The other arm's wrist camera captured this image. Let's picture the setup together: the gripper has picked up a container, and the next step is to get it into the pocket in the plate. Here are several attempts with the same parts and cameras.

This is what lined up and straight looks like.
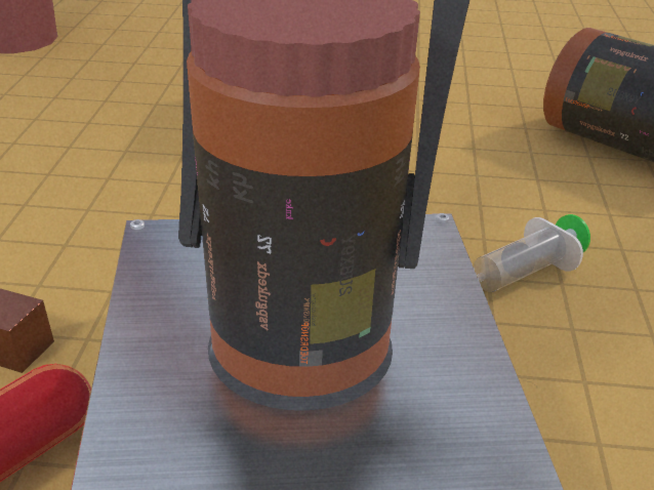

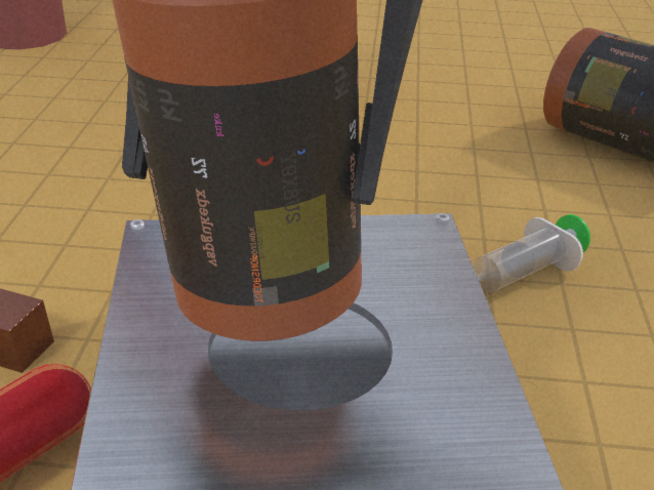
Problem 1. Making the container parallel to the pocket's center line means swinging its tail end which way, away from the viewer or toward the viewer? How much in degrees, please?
Toward, 1°
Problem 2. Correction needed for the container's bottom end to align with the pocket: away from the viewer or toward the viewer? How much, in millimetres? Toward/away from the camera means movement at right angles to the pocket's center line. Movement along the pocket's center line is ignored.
Toward, 2.0 mm
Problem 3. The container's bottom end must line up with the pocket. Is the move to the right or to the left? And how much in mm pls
Right, 10.6 mm
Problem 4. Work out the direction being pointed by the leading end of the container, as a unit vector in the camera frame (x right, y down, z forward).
[0.05, 0.76, 0.65]

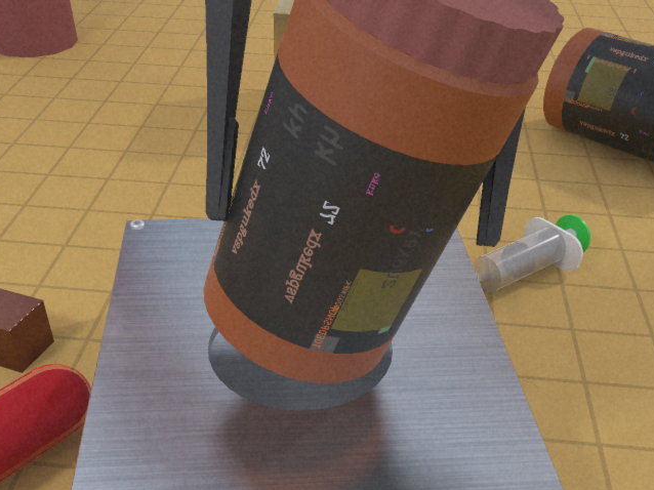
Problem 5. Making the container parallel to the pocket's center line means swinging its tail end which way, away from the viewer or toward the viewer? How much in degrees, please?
Away, 3°
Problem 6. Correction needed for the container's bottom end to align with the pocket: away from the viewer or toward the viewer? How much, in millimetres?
Away, 10.8 mm
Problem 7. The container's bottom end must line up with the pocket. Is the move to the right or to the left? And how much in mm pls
Right, 1.7 mm
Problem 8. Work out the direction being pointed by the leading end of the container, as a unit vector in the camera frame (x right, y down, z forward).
[-0.33, 0.67, 0.66]

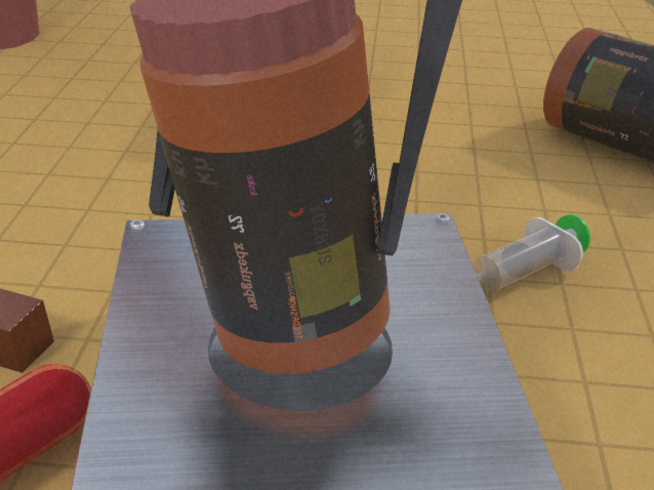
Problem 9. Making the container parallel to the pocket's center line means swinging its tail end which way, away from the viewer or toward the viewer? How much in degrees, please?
Toward, 1°
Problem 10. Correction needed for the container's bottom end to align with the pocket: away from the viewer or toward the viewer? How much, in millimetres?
Toward, 7.7 mm
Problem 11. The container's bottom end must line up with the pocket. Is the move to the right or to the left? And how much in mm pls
Left, 1.0 mm
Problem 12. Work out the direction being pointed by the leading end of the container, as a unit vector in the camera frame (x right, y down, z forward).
[0.14, 0.75, 0.65]

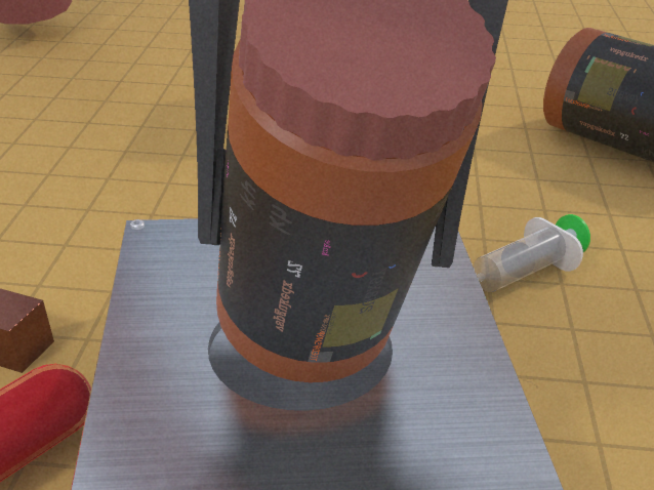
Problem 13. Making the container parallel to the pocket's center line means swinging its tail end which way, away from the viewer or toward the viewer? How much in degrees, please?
Away, 17°
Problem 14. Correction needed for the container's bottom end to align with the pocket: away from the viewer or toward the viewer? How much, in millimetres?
Toward, 7.0 mm
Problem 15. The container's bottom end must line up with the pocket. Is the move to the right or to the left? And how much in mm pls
Left, 1.4 mm
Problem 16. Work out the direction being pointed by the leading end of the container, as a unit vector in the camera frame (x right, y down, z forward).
[-0.15, 0.51, 0.85]

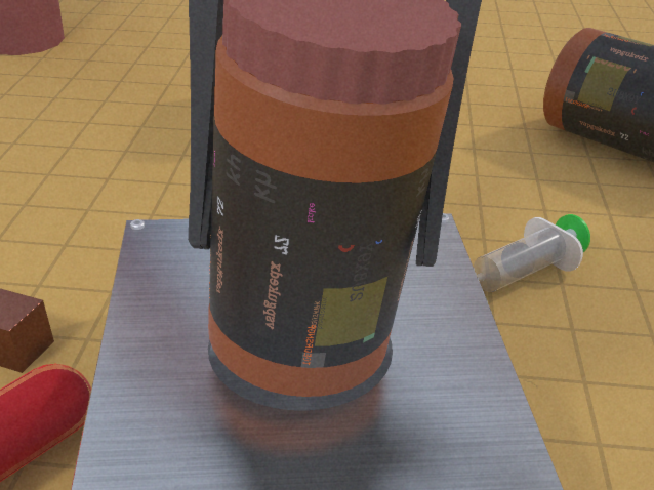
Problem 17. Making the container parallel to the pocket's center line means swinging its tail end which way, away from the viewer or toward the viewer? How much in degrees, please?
Away, 2°
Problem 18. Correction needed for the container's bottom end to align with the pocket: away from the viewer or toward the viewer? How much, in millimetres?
Away, 1.3 mm
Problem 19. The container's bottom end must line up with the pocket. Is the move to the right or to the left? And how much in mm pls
Right, 0.9 mm
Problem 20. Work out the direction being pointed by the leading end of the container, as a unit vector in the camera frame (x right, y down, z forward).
[-0.12, 0.71, 0.69]

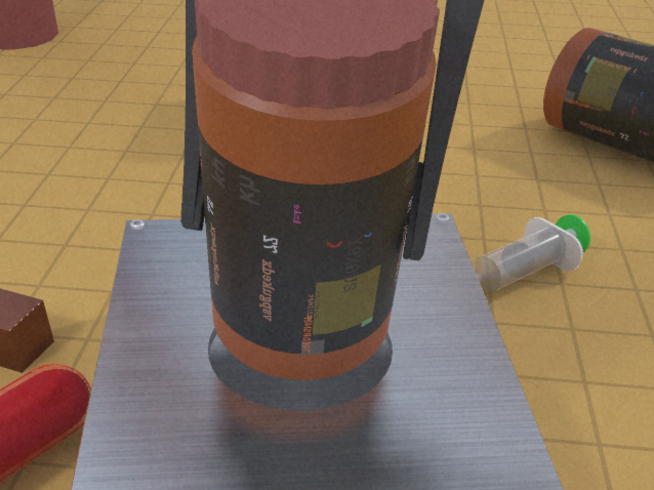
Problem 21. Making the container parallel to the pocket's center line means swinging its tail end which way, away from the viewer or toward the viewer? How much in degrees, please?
Away, 9°
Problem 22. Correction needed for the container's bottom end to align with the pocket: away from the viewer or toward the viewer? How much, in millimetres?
Toward, 6.2 mm
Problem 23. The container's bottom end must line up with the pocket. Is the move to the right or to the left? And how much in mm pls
Left, 0.1 mm
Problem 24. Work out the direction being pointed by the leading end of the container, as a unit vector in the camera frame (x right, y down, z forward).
[-0.05, 0.64, 0.77]

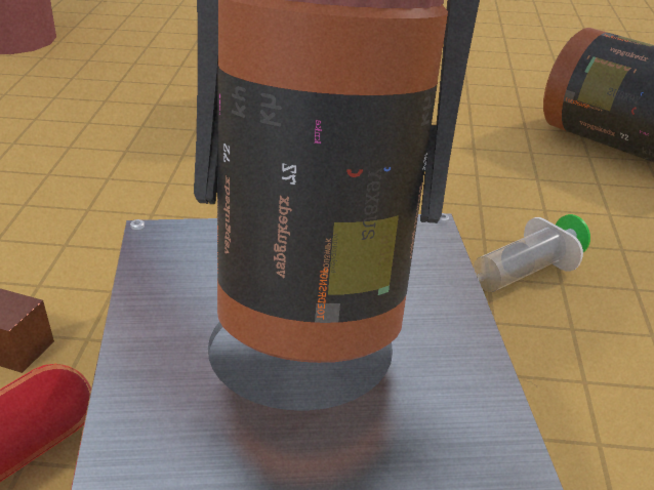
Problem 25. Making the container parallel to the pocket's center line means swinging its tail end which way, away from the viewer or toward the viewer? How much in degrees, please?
Toward, 11°
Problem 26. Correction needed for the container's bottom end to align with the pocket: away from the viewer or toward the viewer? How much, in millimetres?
Away, 3.9 mm
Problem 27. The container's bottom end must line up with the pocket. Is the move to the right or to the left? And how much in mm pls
Left, 3.1 mm
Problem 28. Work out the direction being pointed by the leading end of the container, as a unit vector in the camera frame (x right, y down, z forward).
[-0.07, 0.85, 0.52]
